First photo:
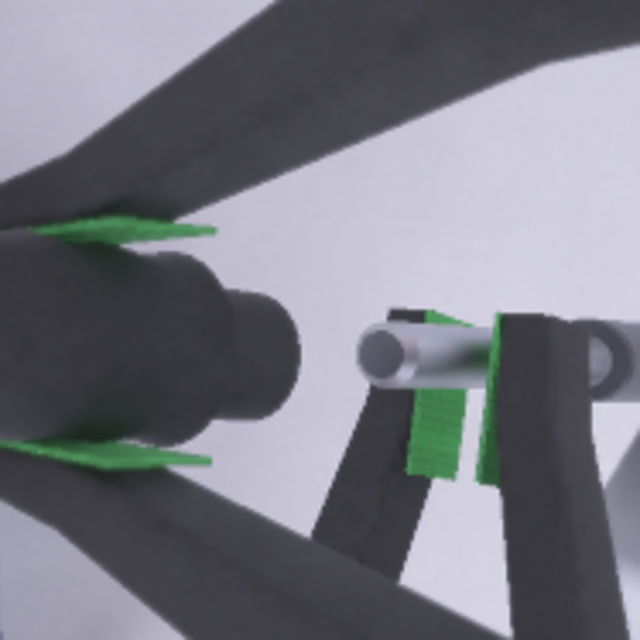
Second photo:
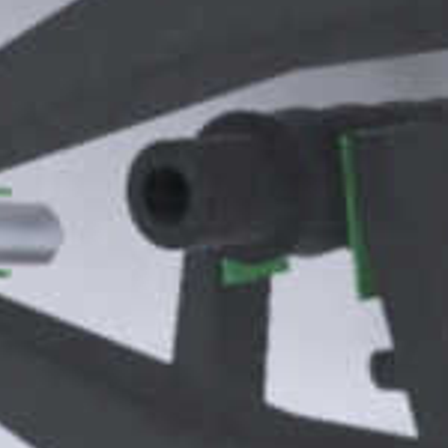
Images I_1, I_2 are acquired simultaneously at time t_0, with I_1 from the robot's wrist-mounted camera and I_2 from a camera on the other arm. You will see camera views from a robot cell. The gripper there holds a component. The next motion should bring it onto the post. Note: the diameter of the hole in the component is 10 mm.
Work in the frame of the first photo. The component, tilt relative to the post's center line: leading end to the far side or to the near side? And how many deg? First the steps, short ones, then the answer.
Leading end at (249, 356)
30 mm back along its center line: (80, 341)
If it were straight, that would be at (99, 353)
The difference has a component of 20.7 px to the far side
At about 5.8 px/mm, that's 20.7 / 5.8 = 3.6 mm
Its back end leans asin(3.6 / 30) = 7° that way, so its leading end points to the near side
Final answer: near side, 7°
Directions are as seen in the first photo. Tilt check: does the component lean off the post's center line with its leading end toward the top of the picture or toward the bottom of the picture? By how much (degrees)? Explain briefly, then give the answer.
Leading end at (249, 356)
30 mm back along its center line: (80, 341)
If it were straight, that would be at (99, 353)
The difference has a component of 11.2 px toward the top of the picture
At about 7.98 px/mm, that's 11.2 / 7.98 = 1.4 mm
Its back end leans asin(1.4 / 30) = 3° that way, so its leading end points toward the bottom of the picture
Final answer: down, 3°
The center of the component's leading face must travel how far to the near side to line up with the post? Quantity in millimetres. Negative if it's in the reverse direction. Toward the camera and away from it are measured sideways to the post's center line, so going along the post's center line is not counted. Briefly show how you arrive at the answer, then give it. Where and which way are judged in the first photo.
The first photo: leading end at (249, 356), post at (381, 354)
The second photo: leading end at (164, 195), post at (48, 235)
Let g be the gap along the axis, d the offset away from the first photo's camera, and s the offset downward in the first photo
s ≈ 0.8 mm
In the first photo it looks 16.6 mm out along the axis: 0.5 g + 0.86 d = 16.6
In the second photo it looks 17.7 mm out along the axis: 0.82 g + 0.03 d + 0.58 s = 17.7
Solving: g = 20.8 mm, d = 7.2 mm
Final answer: +7.2
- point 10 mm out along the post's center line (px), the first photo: (341, 353)
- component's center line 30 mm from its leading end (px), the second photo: (303, 181)
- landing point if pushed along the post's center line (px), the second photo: (53, 189)
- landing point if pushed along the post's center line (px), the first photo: (336, 358)
